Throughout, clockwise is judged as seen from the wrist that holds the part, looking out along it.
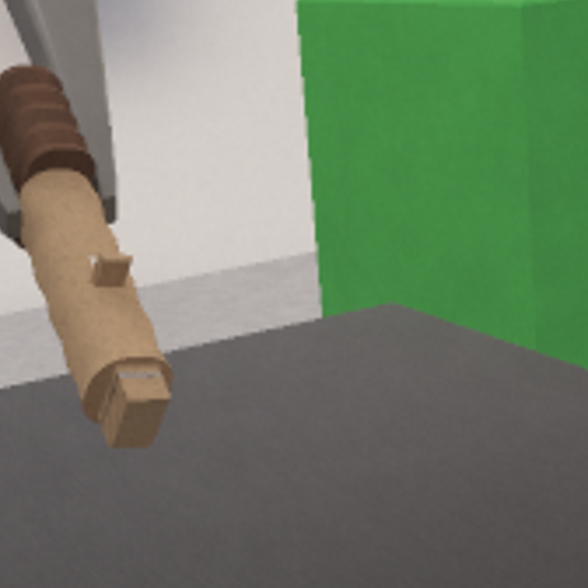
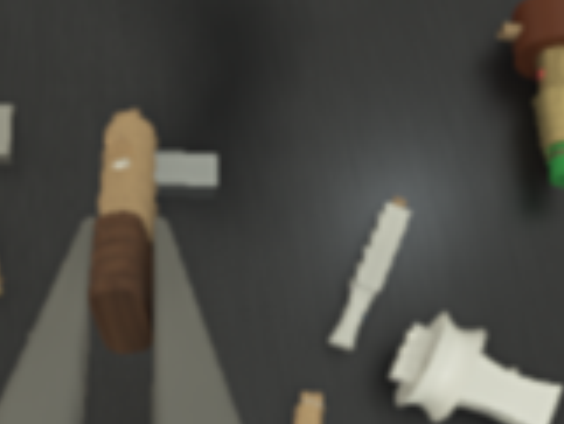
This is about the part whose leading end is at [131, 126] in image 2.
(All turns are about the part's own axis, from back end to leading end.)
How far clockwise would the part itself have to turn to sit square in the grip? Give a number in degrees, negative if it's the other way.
12

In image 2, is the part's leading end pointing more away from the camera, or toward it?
Away
